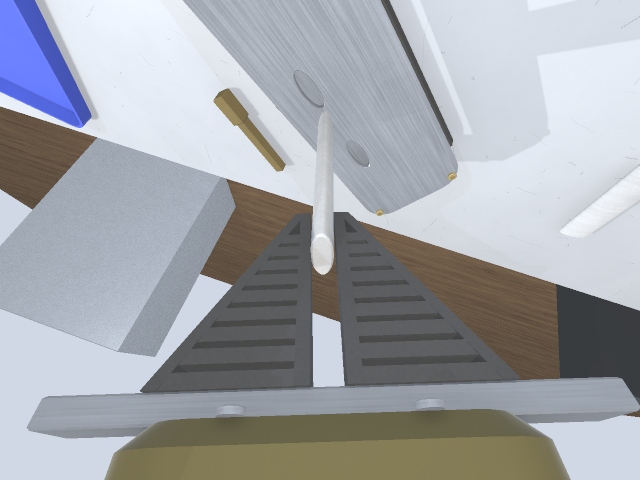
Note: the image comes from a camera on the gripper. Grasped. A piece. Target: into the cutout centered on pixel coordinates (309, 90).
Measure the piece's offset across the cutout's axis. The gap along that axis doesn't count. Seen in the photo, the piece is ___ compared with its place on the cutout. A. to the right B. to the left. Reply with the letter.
A
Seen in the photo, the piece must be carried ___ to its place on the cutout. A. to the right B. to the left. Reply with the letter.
B
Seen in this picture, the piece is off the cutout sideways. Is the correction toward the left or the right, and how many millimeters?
Toward the left, 7.1 mm
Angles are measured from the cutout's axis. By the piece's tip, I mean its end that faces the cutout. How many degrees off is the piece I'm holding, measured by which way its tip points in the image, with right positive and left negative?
2°
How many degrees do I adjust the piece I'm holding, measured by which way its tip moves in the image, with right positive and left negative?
-2°
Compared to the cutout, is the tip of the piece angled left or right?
Right.
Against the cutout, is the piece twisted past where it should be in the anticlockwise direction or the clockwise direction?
clockwise
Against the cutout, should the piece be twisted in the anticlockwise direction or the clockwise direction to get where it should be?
anticlockwise
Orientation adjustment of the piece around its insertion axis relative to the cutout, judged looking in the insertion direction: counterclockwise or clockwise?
counterclockwise
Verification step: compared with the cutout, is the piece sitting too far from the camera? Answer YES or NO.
YES
